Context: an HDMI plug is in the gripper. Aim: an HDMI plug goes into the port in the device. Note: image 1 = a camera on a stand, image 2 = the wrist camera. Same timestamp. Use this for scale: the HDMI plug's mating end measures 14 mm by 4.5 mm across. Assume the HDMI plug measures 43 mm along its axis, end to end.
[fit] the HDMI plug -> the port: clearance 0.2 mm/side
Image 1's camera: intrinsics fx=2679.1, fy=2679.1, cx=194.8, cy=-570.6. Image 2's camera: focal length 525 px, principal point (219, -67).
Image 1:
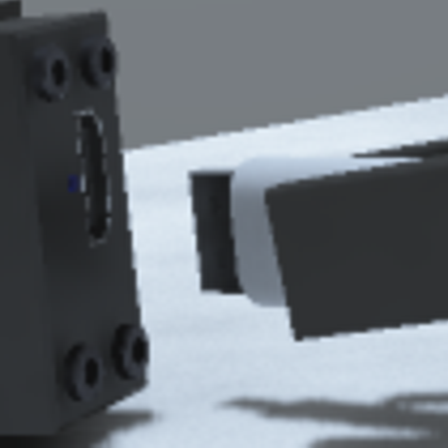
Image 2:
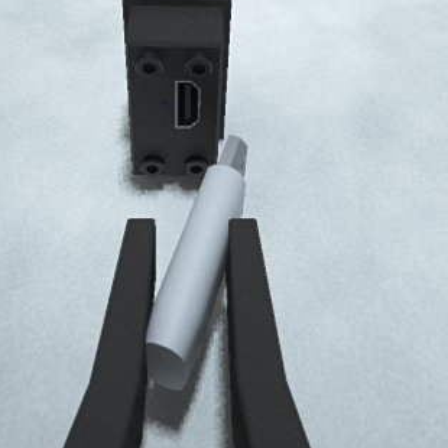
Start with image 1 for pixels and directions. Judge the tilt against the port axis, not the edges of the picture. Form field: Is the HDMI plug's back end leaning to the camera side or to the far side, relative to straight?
The back end leans 19° to the camera side.
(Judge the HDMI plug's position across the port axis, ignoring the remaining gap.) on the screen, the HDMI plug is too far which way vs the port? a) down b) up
a
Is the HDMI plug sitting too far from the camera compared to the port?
Yes
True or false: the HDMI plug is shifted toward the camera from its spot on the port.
False
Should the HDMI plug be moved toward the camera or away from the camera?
toward the camera
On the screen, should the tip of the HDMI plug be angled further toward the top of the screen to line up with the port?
No
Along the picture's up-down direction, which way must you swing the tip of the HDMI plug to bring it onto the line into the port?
Downward
